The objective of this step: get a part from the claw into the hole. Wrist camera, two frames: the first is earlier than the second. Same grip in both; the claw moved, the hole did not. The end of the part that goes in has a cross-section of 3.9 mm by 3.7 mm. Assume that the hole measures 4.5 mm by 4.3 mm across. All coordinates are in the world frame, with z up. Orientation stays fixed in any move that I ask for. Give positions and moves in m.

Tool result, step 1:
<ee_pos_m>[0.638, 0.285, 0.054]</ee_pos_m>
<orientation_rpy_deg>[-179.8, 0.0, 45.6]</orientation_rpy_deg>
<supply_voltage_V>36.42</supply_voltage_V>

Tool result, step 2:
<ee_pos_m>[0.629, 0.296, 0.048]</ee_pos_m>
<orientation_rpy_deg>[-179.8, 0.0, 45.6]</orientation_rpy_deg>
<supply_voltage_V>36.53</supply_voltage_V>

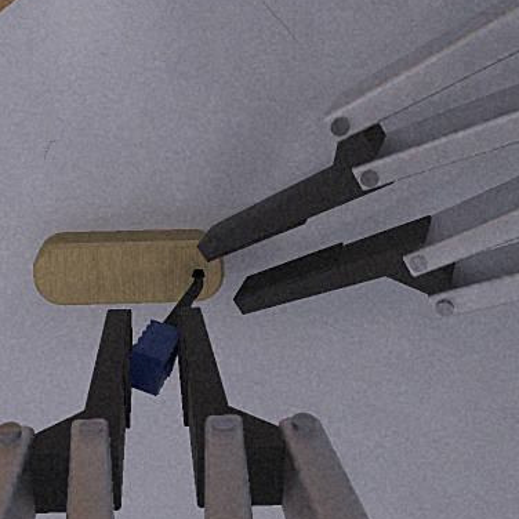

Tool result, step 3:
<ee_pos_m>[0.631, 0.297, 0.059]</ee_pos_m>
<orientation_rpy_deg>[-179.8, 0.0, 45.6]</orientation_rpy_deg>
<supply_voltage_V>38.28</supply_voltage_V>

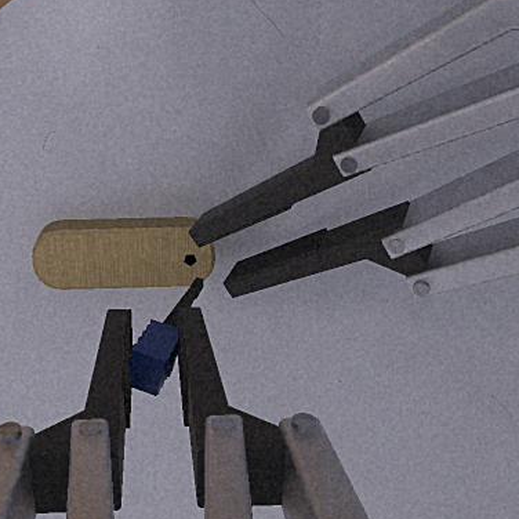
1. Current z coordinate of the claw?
0.059
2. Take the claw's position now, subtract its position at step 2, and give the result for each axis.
[0.002, 0.001, 0.011]
